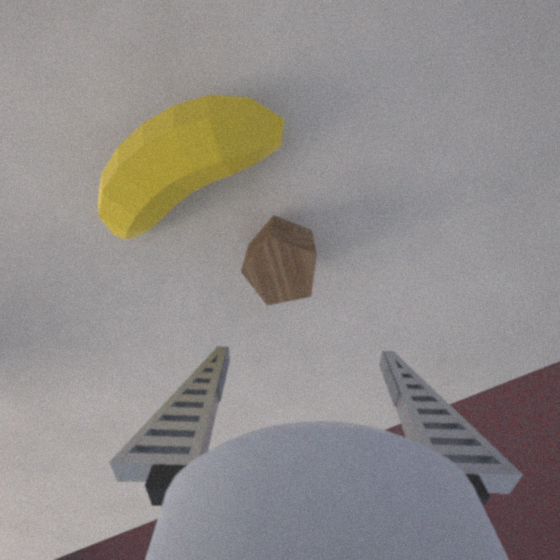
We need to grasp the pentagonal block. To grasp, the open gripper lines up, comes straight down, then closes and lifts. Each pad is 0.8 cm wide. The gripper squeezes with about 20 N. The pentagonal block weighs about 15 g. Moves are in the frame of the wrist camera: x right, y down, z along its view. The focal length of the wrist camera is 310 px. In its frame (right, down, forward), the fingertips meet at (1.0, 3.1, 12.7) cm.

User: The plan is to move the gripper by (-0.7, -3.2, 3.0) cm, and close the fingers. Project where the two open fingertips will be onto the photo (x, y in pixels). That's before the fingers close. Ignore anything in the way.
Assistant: (224, 276) and (346, 279)

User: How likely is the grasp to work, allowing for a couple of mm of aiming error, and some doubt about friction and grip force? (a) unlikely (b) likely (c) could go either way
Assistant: b
